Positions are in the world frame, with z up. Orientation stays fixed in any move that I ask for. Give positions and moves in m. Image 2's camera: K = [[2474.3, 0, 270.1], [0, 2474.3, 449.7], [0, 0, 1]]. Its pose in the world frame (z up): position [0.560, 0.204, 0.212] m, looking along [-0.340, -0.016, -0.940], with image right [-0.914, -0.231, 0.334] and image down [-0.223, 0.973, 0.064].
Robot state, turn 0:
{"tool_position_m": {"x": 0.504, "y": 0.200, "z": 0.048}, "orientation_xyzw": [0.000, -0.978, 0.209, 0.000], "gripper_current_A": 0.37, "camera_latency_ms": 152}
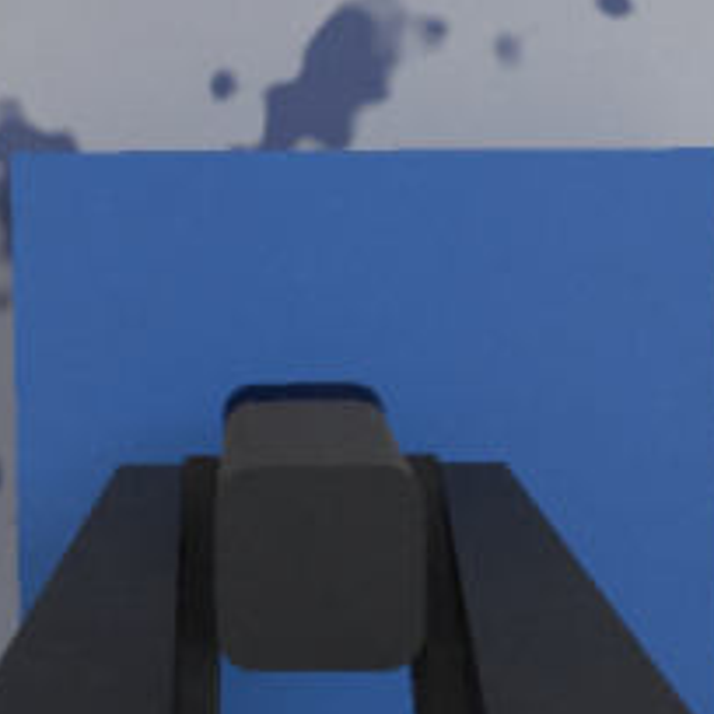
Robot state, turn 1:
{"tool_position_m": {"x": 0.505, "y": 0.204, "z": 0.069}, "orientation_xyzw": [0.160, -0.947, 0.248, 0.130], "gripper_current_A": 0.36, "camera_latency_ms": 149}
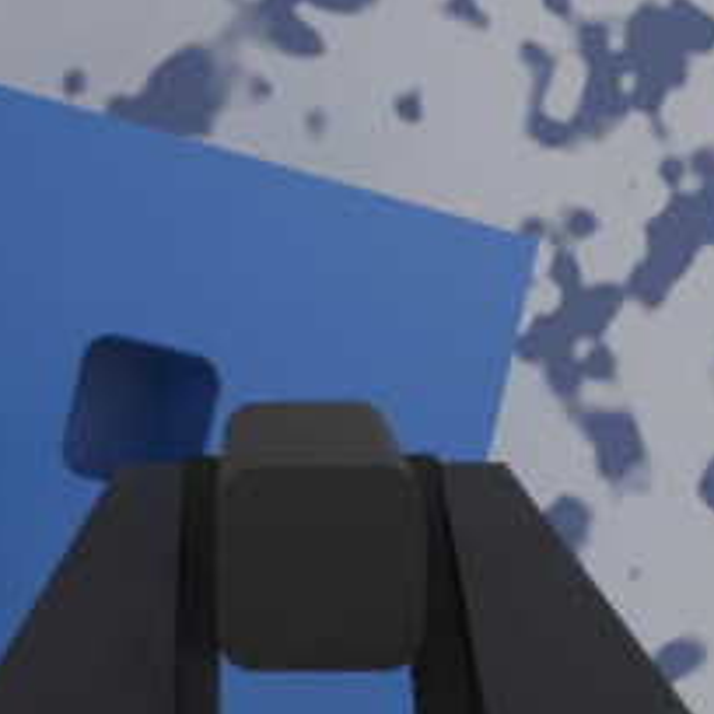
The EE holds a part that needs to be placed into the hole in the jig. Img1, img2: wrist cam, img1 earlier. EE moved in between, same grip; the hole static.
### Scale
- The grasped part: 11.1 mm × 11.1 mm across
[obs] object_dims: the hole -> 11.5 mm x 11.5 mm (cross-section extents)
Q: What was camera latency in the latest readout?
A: 149 ms

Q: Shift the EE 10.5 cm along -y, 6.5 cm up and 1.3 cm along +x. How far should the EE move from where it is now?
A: {"x": 0.013, "y": -0.105, "z": 0.065}

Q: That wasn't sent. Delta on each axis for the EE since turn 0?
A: {"x": 0.001, "y": 0.004, "z": 0.021}
